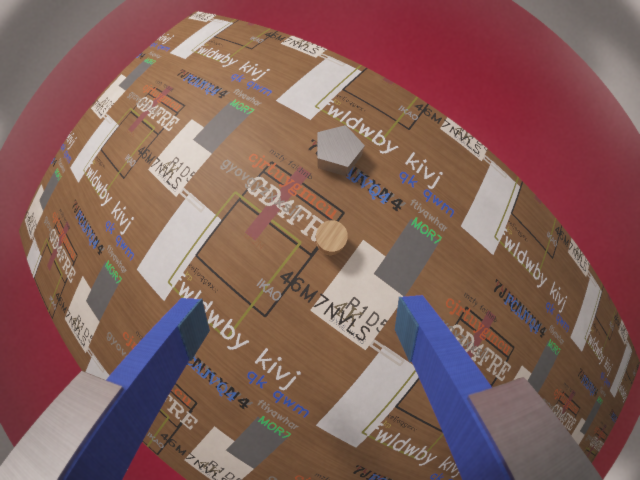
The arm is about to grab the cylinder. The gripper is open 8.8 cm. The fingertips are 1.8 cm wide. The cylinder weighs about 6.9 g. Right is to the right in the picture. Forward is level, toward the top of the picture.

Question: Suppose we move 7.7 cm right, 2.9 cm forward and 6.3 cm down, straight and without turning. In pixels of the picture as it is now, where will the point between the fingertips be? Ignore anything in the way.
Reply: (414, 263)

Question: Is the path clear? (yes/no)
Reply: yes

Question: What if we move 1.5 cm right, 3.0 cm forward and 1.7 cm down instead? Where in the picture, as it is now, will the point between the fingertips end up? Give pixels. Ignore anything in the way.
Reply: (330, 254)

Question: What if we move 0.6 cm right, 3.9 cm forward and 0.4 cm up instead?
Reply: (311, 228)

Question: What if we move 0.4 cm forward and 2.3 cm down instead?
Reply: (302, 305)

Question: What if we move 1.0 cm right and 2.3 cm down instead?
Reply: (320, 312)

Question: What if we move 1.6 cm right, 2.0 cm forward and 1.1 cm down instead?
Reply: (332, 273)

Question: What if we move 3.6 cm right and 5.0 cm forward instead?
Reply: (376, 207)

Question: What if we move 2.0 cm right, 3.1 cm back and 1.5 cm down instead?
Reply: (340, 373)

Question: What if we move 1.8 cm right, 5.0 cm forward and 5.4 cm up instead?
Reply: (353, 146)
